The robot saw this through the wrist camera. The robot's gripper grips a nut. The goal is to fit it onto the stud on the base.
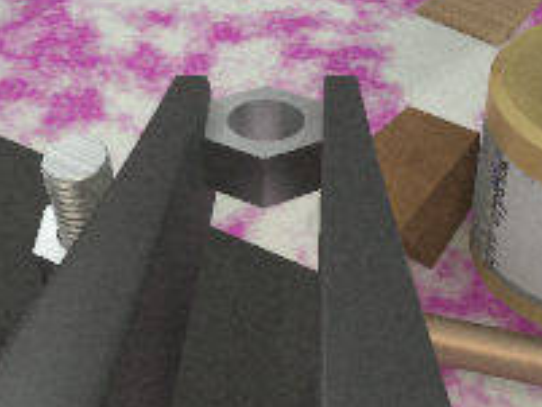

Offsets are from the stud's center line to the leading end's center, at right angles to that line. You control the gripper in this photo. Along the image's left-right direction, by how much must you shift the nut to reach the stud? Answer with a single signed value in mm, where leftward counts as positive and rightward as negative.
+21.1 mm

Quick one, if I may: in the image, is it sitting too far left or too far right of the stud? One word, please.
right

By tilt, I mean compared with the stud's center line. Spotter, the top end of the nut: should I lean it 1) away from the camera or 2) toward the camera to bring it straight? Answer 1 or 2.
2

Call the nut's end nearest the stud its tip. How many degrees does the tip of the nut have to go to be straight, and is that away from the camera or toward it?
8.1°, away from the camera

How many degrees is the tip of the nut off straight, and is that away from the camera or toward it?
8.1°, toward the camera

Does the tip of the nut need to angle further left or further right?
Further right

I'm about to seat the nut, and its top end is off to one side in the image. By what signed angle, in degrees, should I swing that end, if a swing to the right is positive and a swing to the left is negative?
-4.5°

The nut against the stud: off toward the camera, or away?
toward the camera
